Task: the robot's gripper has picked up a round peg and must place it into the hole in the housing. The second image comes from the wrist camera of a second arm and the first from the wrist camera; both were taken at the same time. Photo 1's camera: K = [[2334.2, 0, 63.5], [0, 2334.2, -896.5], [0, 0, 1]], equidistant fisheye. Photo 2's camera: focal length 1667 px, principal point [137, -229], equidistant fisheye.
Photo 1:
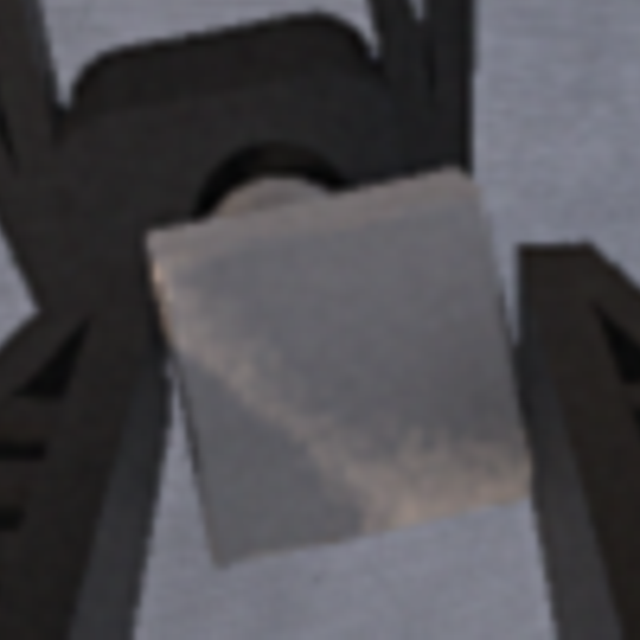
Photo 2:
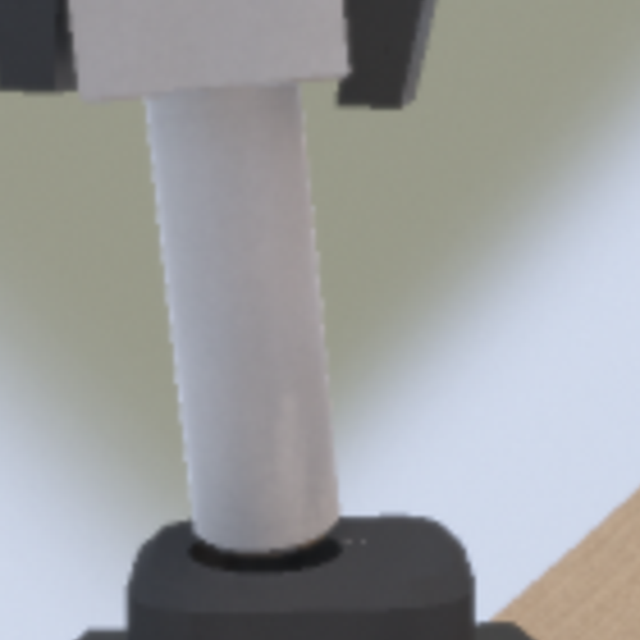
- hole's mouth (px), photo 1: [273, 215]
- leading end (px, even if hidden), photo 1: [277, 251]
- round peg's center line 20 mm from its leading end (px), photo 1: [302, 295]
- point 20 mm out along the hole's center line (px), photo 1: [283, 305]
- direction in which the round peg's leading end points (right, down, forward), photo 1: [0.01, 0.33, 0.94]
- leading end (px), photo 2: [267, 529]
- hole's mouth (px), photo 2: [264, 550]
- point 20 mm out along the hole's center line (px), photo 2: [262, 308]
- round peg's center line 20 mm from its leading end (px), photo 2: [244, 301]
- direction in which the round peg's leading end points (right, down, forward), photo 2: [0.11, 0.99, 0.00]
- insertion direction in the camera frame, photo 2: [0.02, 0.99, -0.17]
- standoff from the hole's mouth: 1.0 mm
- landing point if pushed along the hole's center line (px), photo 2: [268, 540]
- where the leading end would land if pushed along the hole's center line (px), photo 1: [277, 247]
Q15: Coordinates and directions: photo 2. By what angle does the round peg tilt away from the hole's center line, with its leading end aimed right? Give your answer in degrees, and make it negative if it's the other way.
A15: +5
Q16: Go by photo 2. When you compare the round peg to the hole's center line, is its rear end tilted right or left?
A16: left
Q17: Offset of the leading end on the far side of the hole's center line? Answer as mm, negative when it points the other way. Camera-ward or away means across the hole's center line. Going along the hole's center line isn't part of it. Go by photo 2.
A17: +2.7
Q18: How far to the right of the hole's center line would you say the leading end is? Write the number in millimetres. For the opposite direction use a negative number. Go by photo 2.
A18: +0.3
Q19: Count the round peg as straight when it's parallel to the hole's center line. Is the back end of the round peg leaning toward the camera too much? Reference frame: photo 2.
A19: Yes
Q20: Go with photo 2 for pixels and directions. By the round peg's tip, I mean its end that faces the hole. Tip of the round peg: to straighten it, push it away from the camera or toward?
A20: Toward
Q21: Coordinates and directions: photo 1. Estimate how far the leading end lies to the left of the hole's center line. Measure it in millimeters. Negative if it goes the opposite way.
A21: 0.0
